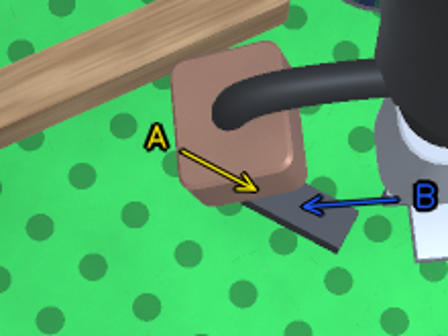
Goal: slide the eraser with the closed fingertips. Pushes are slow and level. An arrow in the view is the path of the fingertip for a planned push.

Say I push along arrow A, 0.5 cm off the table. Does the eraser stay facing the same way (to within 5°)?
Yes.
